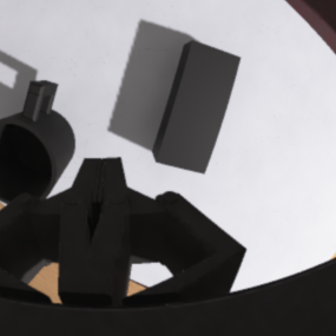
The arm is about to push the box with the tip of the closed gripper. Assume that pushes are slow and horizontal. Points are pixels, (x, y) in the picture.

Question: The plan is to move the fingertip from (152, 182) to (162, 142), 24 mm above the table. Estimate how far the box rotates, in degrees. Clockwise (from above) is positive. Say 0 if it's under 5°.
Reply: 8
